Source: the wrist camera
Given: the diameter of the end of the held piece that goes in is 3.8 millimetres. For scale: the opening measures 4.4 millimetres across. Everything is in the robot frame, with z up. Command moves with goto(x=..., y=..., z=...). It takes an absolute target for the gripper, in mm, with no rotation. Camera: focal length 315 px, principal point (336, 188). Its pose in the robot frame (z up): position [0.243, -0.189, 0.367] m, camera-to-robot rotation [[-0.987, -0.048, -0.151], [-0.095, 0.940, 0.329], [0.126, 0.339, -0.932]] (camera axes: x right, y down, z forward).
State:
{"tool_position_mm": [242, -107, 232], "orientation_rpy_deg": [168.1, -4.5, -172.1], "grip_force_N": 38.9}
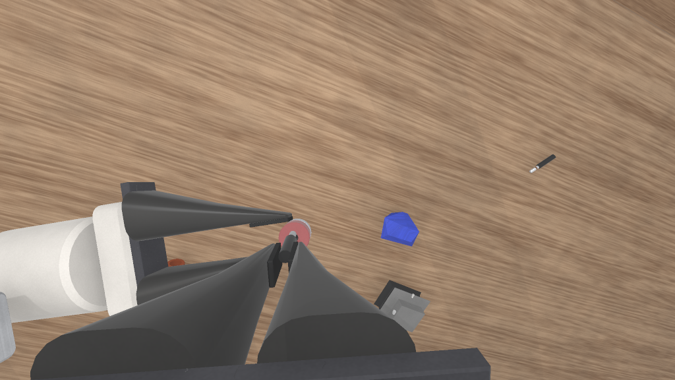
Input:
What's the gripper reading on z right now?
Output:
232 mm
